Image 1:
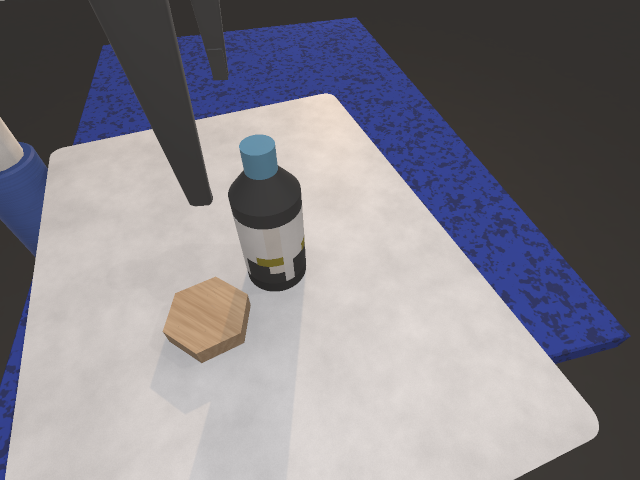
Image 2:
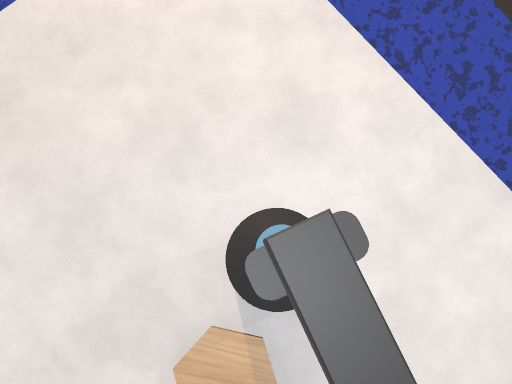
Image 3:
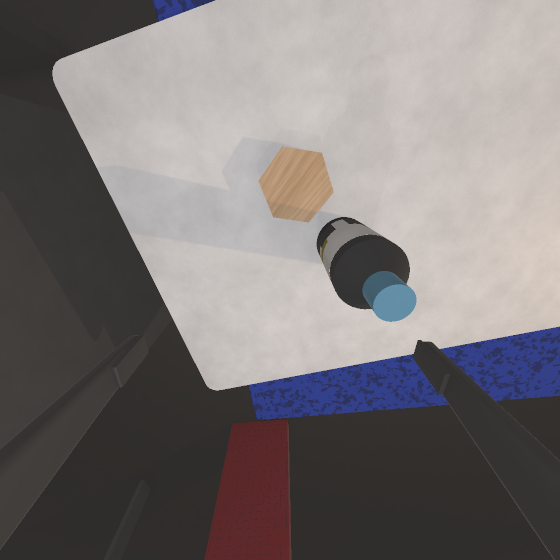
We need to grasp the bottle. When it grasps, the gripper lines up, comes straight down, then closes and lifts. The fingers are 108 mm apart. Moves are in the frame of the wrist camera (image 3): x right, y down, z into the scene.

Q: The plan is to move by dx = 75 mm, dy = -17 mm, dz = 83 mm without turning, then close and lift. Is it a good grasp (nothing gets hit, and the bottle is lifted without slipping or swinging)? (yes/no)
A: yes
